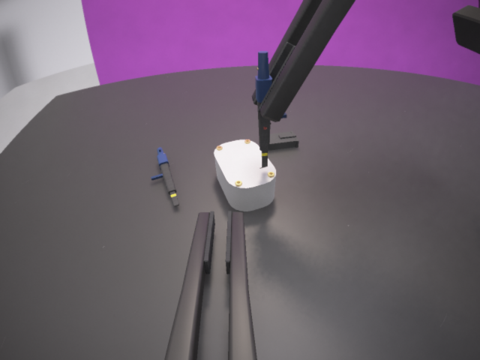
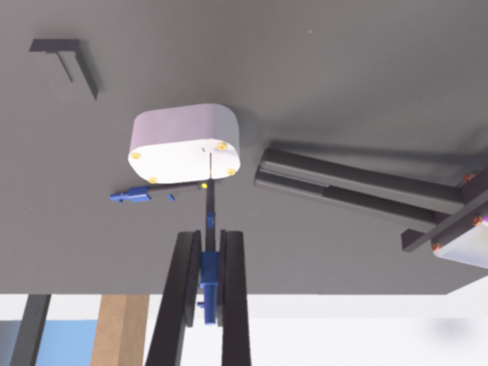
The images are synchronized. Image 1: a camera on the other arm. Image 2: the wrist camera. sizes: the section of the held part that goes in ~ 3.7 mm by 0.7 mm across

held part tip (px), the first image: (264, 166)
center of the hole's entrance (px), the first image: (262, 167)
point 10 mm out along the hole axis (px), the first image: (262, 154)
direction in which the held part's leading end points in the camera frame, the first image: [0.05, 0.73, 0.68]
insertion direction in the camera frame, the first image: [0.03, 0.75, 0.66]
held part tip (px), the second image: (210, 154)
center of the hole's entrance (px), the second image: (203, 149)
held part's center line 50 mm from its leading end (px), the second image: (210, 265)
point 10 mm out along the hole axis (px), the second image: (202, 168)
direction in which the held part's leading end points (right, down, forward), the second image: [-0.04, -0.87, 0.48]
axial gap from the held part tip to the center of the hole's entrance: 3 mm
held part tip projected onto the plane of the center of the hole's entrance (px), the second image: (210, 149)
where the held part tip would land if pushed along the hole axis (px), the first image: (264, 170)

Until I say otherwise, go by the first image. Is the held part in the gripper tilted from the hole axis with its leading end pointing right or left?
right

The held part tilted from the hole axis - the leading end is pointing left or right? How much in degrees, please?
right, 2°

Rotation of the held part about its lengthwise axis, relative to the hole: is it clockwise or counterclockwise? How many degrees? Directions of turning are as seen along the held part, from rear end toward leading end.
Can't tell exactly from this view: probably between 37° clockwise and 4° counterclockwise. A closer look or another angle would help.

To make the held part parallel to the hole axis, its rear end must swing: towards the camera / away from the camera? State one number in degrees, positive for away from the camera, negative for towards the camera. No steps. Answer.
1

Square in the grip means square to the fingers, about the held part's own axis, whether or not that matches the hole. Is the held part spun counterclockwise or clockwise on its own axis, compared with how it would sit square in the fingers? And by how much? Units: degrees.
Hard to tell from this view: probably between 37° clockwise and 3° counterclockwise. I'd look again from closer, or from another side.

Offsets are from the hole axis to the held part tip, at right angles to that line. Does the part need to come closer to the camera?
No.
